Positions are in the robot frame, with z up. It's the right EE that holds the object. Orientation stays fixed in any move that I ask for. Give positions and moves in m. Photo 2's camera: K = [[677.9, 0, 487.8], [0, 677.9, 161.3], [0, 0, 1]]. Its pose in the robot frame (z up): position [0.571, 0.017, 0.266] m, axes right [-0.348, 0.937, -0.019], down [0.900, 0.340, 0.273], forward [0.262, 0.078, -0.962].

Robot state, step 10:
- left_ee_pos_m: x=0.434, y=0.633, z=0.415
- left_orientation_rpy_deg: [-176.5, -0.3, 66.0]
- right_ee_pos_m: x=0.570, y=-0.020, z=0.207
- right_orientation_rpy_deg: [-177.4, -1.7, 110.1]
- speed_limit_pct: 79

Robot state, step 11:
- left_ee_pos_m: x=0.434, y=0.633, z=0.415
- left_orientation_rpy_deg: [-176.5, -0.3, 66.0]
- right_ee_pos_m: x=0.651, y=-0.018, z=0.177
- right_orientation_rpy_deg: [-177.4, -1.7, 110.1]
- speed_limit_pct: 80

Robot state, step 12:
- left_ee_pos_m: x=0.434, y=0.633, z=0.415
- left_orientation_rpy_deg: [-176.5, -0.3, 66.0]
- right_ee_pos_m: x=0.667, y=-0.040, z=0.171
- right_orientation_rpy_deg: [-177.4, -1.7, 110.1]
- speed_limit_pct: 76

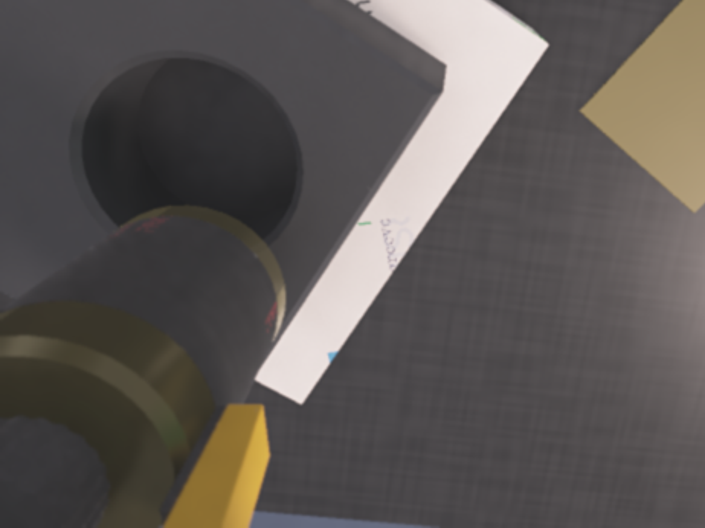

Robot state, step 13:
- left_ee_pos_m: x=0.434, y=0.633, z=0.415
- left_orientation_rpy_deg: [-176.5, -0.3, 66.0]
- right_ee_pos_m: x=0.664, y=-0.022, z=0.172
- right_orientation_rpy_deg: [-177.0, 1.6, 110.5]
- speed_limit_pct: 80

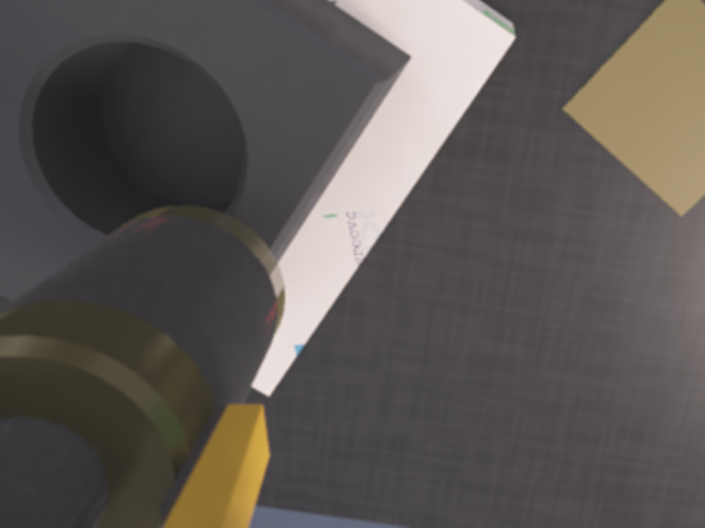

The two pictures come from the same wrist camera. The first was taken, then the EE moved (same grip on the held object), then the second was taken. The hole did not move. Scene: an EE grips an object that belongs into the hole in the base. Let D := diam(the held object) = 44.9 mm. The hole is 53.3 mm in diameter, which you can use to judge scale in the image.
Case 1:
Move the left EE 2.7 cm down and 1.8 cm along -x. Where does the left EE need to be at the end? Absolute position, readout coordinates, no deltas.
x=0.416, y=0.633, z=0.388
